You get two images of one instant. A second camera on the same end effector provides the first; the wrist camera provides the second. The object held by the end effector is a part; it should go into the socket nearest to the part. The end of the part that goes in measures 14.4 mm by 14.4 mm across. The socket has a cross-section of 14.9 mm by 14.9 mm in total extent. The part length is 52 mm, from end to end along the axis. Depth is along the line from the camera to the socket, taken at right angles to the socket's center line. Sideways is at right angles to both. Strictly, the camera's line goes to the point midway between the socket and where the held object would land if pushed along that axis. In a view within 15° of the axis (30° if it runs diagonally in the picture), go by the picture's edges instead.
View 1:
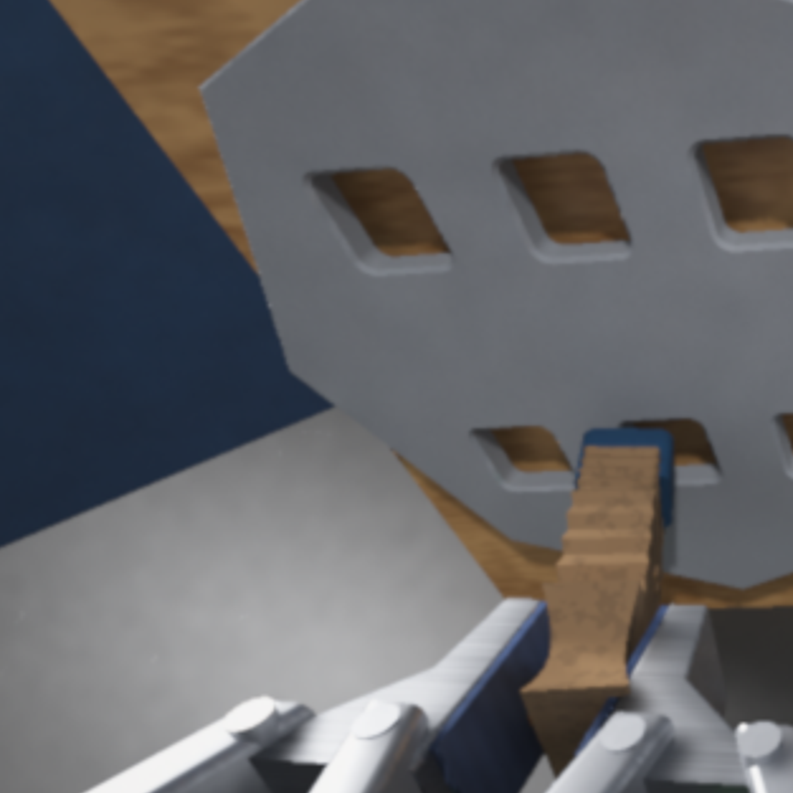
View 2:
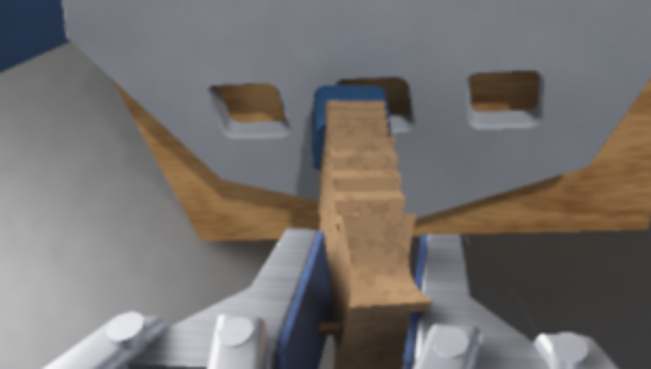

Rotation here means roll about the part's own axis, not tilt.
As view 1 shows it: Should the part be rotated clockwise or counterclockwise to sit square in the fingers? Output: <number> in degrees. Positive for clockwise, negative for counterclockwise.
-15

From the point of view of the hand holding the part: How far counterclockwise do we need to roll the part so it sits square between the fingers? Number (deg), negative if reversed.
15

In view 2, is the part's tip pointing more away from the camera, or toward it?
Away

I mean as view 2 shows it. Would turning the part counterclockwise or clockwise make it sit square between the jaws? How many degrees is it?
Counterclockwise, 15°
